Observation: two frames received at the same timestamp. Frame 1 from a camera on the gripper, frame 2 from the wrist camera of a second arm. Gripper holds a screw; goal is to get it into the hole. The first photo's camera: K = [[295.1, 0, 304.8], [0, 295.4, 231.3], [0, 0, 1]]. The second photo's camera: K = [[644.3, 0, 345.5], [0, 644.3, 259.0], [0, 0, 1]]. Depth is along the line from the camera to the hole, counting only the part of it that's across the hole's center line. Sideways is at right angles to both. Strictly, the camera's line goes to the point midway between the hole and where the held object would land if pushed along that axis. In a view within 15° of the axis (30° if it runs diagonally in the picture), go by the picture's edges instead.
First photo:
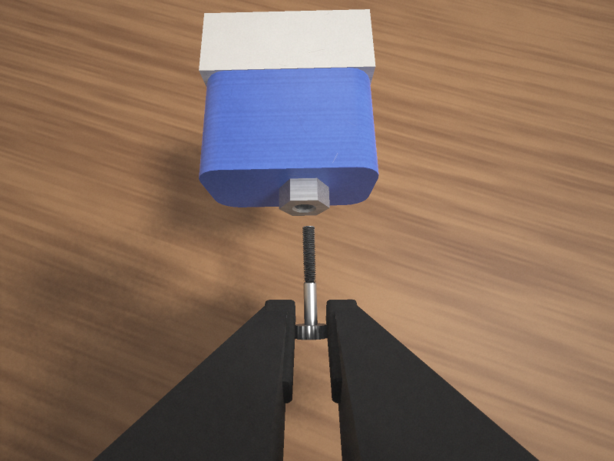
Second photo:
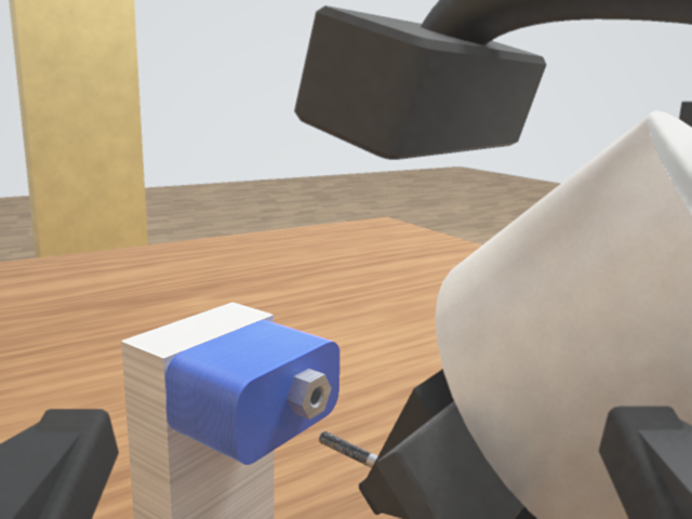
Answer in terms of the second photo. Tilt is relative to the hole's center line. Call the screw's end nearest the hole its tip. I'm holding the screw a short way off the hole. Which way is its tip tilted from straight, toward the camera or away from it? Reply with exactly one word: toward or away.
toward

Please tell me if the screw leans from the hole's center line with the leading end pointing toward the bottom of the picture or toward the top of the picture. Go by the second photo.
Up

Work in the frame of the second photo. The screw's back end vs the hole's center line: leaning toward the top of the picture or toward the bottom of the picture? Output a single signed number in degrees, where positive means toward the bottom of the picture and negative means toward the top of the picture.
2.6

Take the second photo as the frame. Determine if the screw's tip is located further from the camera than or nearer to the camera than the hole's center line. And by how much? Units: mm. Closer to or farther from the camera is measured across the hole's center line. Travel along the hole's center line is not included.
8.5 mm further

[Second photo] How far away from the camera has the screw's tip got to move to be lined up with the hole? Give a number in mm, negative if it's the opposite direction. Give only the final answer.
-8.5
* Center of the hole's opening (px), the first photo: [304, 208]
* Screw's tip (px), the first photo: [308, 227]
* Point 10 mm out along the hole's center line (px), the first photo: [305, 245]
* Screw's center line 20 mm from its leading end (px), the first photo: [310, 293]
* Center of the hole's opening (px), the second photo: [317, 396]
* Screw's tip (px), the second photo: [322, 436]
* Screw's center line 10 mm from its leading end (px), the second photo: [349, 450]
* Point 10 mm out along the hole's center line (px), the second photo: [344, 407]
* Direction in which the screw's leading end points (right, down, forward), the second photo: [-0.81, -0.23, 0.54]
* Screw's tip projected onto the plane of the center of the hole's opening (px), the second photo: [318, 435]
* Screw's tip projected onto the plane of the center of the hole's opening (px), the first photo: [308, 223]
